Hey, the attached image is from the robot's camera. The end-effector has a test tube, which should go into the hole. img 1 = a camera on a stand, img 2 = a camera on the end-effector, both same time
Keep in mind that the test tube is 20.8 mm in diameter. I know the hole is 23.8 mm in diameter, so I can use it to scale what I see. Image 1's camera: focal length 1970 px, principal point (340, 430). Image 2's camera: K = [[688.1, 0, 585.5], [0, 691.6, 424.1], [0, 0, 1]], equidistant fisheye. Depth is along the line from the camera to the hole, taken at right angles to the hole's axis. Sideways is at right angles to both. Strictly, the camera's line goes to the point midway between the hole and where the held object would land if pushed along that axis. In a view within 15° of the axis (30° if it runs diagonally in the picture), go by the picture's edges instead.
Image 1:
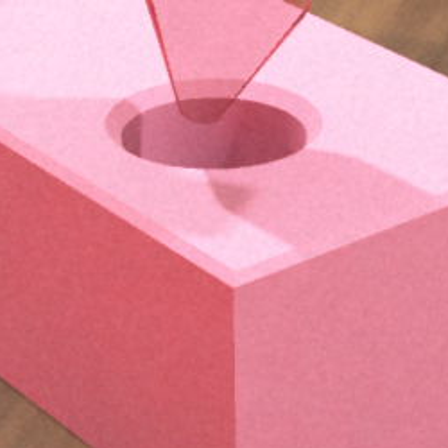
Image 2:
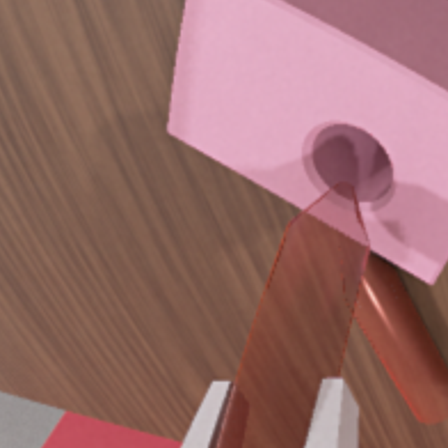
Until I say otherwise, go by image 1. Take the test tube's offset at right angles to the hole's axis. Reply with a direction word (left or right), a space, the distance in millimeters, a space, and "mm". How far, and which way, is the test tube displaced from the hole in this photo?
left 1.8 mm

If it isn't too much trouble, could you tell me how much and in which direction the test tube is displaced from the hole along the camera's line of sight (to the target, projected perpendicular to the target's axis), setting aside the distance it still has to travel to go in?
3.9 mm toward the camera

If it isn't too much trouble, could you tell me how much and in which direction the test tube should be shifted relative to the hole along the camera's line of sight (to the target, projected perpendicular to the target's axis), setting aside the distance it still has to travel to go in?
3.9 mm away from the camera

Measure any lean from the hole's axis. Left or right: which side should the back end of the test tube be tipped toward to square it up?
Left

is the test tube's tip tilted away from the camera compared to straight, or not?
yes

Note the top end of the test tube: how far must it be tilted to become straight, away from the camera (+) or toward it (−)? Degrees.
12°

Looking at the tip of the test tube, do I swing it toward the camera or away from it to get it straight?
Toward
